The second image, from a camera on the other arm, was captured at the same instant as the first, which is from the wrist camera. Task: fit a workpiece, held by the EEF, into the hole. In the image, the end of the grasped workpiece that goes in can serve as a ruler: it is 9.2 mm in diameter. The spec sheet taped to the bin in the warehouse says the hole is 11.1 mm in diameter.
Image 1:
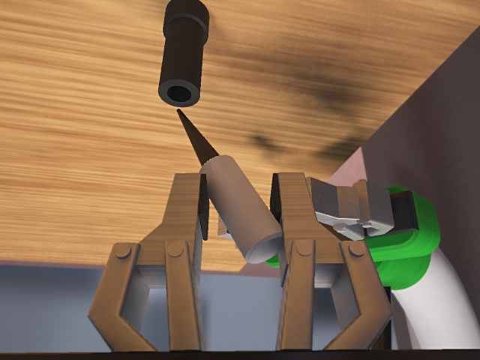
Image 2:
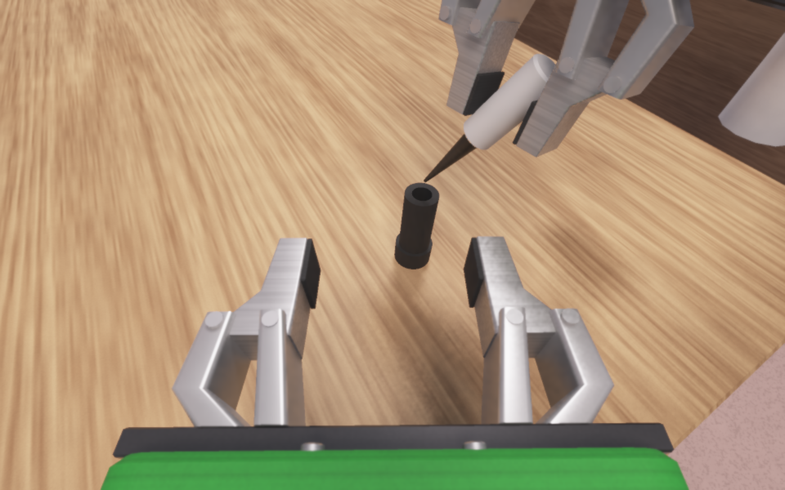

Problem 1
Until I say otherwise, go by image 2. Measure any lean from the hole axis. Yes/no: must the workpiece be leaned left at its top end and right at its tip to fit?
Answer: yes
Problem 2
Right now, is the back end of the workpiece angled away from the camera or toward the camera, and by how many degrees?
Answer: Toward the camera, 10 degrees
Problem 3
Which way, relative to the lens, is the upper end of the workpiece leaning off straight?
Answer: Toward the lens
